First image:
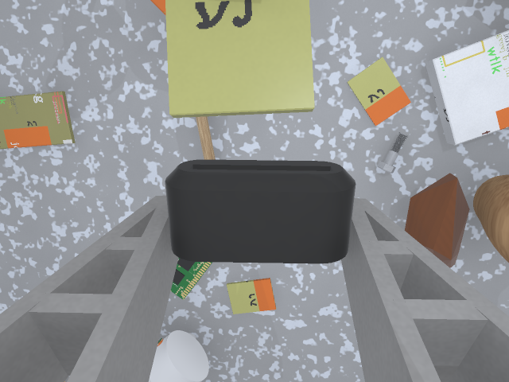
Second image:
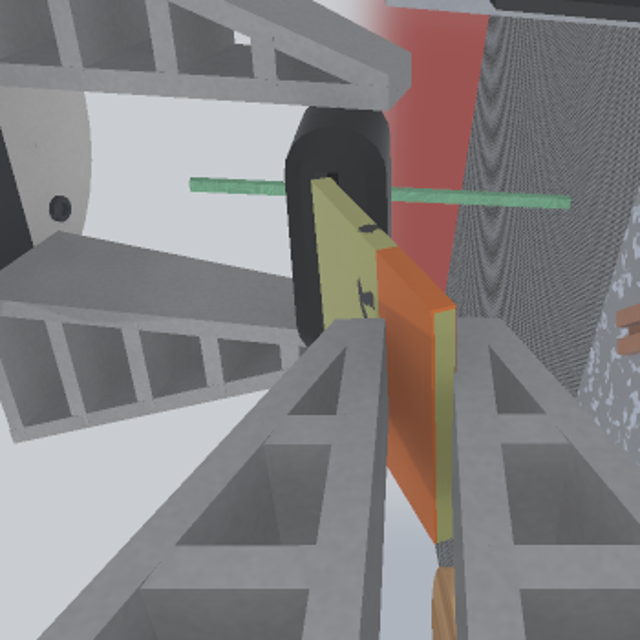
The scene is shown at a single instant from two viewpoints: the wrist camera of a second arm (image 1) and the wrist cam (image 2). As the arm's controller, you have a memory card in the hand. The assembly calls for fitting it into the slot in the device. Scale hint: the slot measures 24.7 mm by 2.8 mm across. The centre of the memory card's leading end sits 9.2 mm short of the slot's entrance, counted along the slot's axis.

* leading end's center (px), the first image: (242, 113)
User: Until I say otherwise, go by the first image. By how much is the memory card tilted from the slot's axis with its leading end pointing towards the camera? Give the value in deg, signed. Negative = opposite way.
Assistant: 23.4
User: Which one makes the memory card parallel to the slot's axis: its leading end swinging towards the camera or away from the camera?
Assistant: away
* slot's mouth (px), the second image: (330, 265)
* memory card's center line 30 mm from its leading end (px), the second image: (435, 422)
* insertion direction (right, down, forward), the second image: [0.01, -0.55, 0.84]
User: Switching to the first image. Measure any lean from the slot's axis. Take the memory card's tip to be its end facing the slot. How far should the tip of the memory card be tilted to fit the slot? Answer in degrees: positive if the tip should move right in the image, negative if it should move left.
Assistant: -2.6°
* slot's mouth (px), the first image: (261, 167)
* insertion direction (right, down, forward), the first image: [-0.01, 0.93, 0.36]
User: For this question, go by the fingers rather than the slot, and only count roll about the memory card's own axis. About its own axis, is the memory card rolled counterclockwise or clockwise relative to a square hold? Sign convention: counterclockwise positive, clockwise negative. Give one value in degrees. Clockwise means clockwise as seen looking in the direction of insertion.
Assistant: 0.7
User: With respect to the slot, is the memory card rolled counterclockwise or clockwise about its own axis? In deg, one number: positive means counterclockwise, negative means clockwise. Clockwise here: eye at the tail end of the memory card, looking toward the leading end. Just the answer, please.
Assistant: 1.4
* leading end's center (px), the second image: (328, 278)
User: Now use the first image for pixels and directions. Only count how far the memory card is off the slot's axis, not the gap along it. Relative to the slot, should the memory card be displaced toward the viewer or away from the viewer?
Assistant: Toward the viewer
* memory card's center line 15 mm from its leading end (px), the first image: (238, 25)
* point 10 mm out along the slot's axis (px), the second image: (322, 306)
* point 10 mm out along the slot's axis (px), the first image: (262, 109)
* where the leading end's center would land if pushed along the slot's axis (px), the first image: (243, 166)
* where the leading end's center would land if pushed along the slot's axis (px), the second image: (335, 241)
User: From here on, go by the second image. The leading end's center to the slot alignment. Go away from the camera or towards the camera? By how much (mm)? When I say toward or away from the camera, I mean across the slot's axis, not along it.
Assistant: away, 3.4 mm
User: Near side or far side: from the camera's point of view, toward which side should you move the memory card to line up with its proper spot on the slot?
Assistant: Far side
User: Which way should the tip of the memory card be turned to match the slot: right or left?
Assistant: Right
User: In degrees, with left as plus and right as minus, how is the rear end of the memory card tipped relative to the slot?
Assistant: -21.9°
